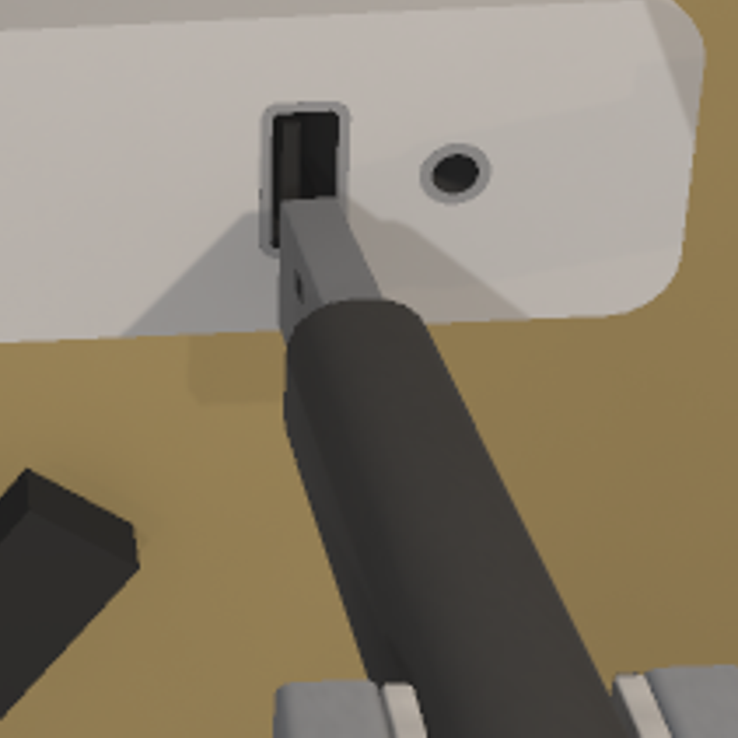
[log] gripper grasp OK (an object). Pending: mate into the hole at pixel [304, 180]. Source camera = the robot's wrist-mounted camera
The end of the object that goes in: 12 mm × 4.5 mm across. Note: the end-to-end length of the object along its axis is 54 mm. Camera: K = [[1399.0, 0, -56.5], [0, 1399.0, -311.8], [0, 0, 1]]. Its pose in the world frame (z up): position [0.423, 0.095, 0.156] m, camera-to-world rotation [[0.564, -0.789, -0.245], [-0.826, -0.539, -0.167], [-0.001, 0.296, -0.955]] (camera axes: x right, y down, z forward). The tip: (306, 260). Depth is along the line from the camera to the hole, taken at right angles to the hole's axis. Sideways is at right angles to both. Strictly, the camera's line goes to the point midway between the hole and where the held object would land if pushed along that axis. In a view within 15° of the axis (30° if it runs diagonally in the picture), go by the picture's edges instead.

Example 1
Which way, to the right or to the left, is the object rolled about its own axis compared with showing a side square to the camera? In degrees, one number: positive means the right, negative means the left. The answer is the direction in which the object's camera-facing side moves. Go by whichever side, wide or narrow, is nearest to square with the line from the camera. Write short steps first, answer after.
Across its tip, its midline runs from (278, 262) to (334, 258)
Square to the camera, that would run from (279, 270) to (333, 250)
So it's rolled about 20° to the right
Final answer: 20

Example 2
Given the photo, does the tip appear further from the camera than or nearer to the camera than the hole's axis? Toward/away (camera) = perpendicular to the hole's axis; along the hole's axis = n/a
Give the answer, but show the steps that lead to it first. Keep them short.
Tip at (306, 260), hole at (304, 180)
Gap along the axis ≈ 2.0 mm
Pushed straight in, it lands at (300, 243)
Its miss has a component of 58.9 px further from the camera
Scale that way ≈ 10.44 px/mm
Offset = 58.9 / 10.44 = 5.6 mm
Final answer: further

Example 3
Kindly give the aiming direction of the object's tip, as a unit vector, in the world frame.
[-0.02, 0.03, -1.00]

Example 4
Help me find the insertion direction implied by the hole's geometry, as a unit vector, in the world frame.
[0.00, 0.00, -1.00]

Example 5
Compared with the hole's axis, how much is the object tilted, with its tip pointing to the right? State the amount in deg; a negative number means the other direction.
-2

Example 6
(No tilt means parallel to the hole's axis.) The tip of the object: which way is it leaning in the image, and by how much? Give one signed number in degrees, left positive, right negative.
2°

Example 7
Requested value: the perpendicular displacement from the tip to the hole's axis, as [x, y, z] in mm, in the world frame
[4.9, 3.5, 0.0]

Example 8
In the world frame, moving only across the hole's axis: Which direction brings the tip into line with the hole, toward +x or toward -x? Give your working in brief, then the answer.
Move to the right ≈ 2.0 mm, along [0.83, -0.56, 0.00]
Move further from the camera ≈ -5.6 mm, along [-0.56, -0.83, 0.00]
x: 2.0 × 0.83 + -5.6 × -0.56 = 4.8 mm
Final answer: +x

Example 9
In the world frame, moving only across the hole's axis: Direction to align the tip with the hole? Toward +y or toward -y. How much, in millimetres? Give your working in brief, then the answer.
Move to the right ≈ 2.0 mm, along [0.83, -0.56, 0.00]
Move further from the camera ≈ -5.6 mm, along [-0.56, -0.83, 0.00]
y: 2.0 × -0.56 + -5.6 × -0.83 = 3.5 mm
Final answer: 3.5 mm +y
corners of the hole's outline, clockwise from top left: (272, 113), (339, 110), (334, 246), (269, 249)
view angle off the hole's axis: 39°
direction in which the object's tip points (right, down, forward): [-0.03, -0.30, 0.95]
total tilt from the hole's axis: 2°
